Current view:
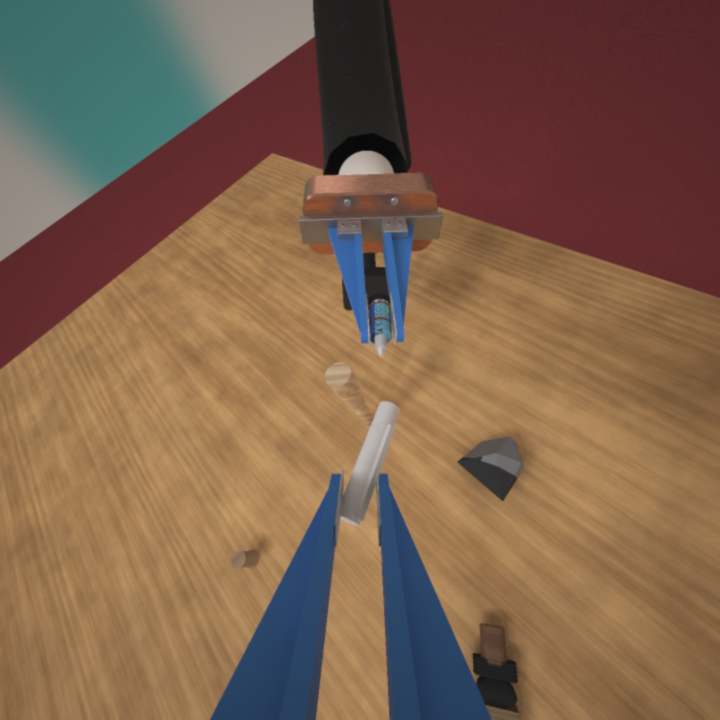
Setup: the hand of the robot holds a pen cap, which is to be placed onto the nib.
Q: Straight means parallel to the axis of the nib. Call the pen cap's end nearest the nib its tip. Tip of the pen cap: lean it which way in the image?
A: Left
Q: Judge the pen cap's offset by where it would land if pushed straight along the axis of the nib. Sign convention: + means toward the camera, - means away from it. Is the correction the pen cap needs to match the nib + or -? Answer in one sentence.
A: The correction is +.
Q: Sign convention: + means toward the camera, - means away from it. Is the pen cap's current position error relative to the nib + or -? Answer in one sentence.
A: The error is -.
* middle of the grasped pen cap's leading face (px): (389, 406)
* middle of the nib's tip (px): (381, 355)
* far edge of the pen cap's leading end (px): (389, 411)
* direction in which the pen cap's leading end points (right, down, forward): [0.36, -0.77, 0.53]
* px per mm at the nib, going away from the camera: 1.1
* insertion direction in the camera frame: [0.01, -0.81, 0.59]
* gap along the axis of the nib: 31 mm
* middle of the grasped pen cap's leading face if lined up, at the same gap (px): (382, 404)
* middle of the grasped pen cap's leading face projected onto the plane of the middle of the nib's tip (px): (387, 358)
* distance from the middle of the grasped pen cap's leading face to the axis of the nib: 4 mm
